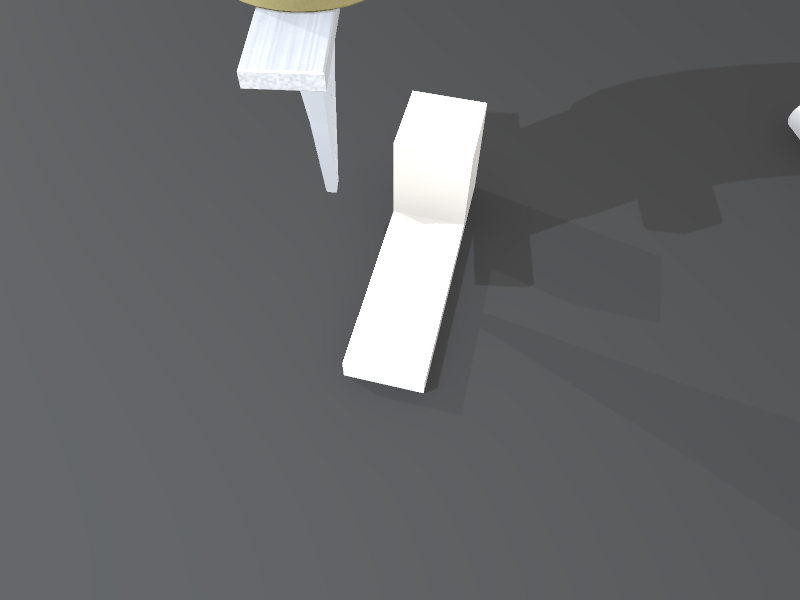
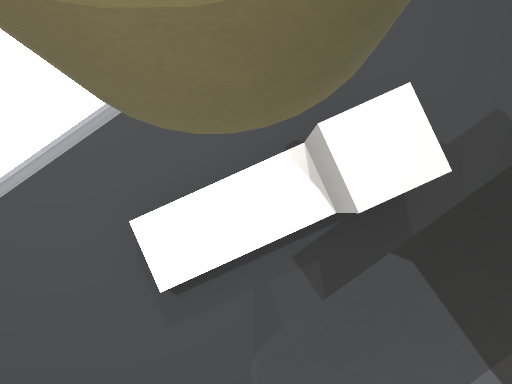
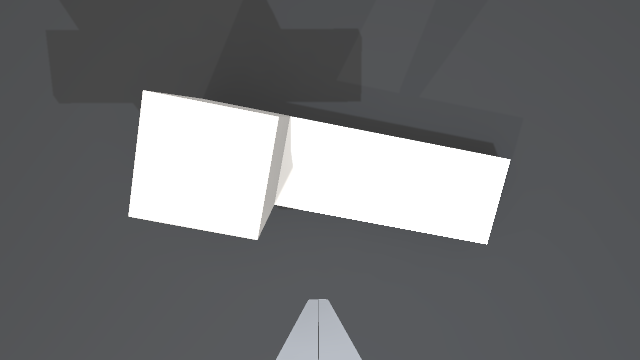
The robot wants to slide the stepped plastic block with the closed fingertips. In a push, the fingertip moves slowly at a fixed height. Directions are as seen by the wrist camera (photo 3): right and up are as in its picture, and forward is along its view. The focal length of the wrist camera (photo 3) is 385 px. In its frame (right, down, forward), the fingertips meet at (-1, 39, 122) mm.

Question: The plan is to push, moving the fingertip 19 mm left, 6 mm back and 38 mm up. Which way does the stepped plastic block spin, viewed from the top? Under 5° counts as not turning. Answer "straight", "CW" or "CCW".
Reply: CW

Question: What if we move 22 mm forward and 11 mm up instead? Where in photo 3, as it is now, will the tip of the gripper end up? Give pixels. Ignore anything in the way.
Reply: (318, 255)
